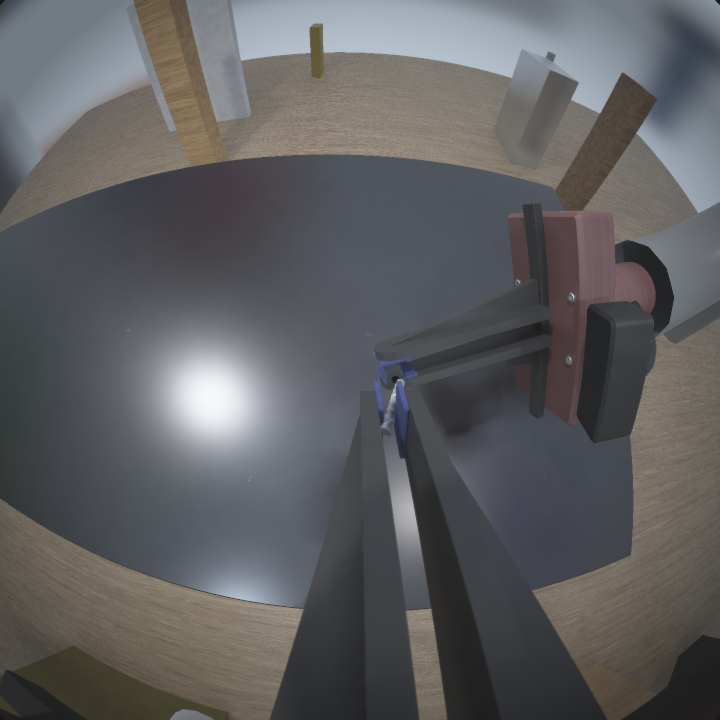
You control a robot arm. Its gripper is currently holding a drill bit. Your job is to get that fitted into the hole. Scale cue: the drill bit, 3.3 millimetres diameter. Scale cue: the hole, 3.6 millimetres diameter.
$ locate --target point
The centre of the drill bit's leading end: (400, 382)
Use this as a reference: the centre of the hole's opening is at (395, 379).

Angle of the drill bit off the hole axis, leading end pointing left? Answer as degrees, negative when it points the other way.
-7.8
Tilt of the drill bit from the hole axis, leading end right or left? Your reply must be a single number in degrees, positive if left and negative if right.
-7.8
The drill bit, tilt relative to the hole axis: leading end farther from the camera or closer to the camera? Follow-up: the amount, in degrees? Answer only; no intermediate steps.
16.5° farther
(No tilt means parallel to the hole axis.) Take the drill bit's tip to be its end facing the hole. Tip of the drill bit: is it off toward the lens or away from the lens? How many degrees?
Away from the lens, 16.5°
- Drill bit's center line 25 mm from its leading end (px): (395, 400)
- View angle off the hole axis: 27.4°
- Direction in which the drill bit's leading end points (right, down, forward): [0.19, -0.16, 0.97]
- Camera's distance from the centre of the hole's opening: 13.0 cm
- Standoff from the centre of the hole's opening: 0.0038 m
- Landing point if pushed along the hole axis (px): (399, 378)
